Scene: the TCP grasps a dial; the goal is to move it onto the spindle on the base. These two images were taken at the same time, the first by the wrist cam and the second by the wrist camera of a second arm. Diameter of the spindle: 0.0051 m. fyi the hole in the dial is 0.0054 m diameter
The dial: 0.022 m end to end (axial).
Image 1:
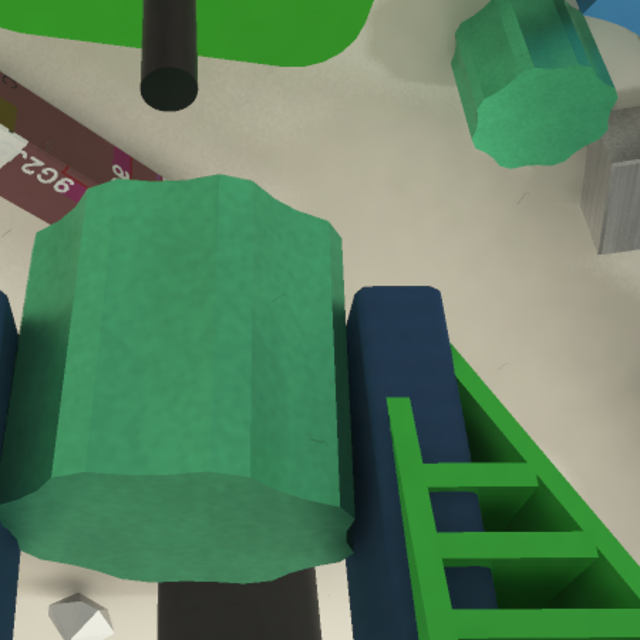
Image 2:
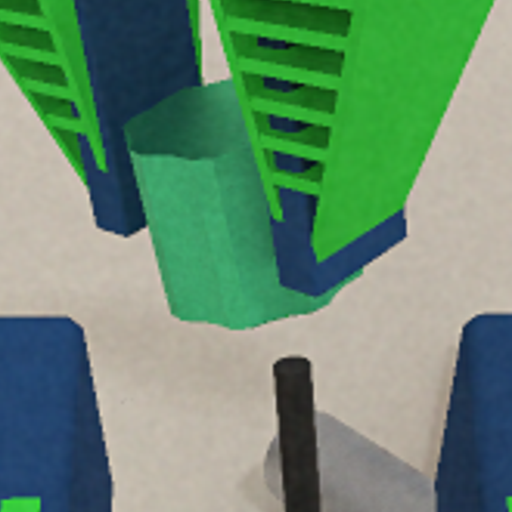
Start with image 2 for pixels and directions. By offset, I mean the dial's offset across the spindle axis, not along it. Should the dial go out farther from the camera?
Yes

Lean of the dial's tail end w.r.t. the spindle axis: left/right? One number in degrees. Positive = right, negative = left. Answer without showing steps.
-6.8

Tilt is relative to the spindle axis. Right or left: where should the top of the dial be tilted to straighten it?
right

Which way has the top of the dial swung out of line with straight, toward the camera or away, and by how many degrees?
Toward the camera, 2.6°

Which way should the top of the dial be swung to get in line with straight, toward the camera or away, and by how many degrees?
Away from the camera, 2.6°

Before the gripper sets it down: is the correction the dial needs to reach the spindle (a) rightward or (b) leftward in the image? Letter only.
a

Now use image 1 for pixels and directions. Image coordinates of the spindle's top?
[169, 90]

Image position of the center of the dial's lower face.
[189, 266]

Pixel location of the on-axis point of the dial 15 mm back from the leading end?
[180, 436]

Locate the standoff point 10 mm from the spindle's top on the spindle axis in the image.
[168, 171]

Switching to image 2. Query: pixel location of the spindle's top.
[292, 365]

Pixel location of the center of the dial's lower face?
[263, 278]

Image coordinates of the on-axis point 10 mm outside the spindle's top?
[287, 297]

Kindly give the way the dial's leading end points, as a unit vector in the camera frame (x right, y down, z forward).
[0.19, 0.87, 0.46]

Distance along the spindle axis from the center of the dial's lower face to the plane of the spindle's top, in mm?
15.4 mm

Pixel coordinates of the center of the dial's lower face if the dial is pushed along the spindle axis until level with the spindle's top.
[272, 385]

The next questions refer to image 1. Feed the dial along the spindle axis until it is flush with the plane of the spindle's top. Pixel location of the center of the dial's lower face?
[188, 137]

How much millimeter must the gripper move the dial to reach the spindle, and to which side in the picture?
1.7 mm to the left

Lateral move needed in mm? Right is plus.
-1.7 mm

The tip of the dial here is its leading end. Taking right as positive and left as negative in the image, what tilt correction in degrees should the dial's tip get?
-3.1°
